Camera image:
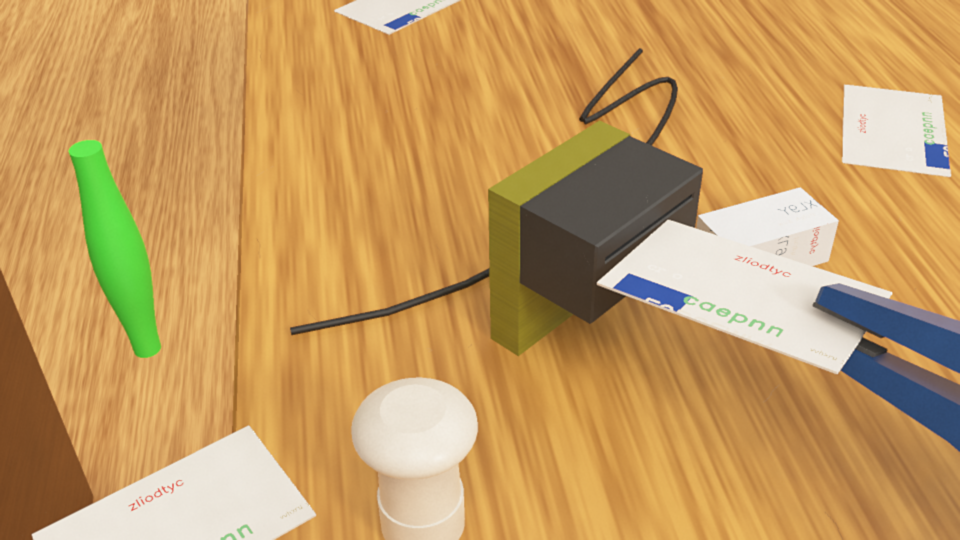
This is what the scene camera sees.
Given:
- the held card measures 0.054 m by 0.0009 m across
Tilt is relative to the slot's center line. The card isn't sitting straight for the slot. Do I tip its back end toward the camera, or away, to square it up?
Toward
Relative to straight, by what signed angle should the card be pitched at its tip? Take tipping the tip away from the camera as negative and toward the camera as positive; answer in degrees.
-4.1°
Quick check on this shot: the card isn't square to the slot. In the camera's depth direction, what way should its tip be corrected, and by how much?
Away from the camera, 4.1°
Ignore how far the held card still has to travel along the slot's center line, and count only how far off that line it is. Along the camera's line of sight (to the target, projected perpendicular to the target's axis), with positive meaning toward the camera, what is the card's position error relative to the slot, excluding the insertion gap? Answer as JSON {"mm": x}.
{"mm": 13.0}
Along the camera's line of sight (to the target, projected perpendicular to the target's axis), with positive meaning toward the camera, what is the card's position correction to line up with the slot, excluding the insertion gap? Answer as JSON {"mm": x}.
{"mm": -13.0}
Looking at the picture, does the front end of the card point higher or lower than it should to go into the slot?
lower
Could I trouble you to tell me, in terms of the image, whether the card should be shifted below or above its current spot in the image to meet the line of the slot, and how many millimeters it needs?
Above, 10.8 mm
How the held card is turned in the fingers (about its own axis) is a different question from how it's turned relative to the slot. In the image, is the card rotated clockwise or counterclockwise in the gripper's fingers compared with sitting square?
counterclockwise
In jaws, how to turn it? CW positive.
+20.8°
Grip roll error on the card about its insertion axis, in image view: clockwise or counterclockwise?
counterclockwise
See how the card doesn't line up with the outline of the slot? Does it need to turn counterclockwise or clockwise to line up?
counterclockwise
